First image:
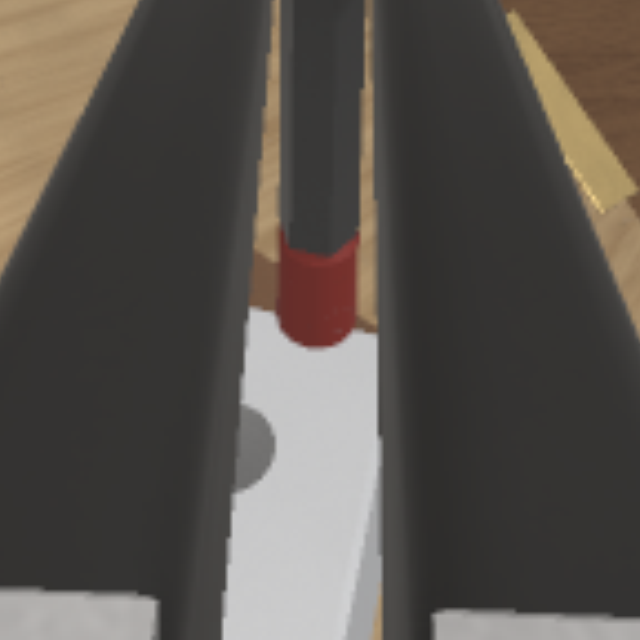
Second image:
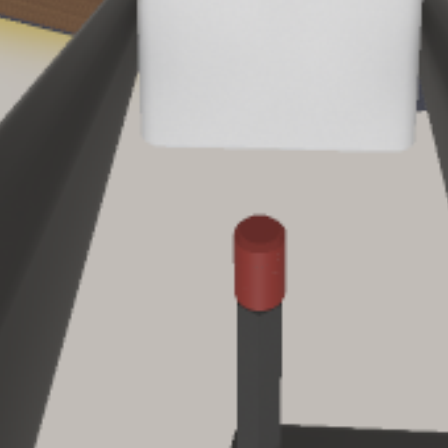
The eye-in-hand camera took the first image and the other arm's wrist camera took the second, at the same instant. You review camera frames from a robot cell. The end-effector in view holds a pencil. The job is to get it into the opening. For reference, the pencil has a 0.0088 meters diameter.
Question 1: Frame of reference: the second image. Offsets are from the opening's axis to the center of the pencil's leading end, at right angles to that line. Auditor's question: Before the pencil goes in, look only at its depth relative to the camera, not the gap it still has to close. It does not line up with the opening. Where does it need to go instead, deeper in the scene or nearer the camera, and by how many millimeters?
Deeper in the scene, 9.9 mm

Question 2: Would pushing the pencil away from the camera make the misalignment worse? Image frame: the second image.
No

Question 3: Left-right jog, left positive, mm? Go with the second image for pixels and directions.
-1.6 mm

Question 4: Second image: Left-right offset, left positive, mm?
1.6 mm
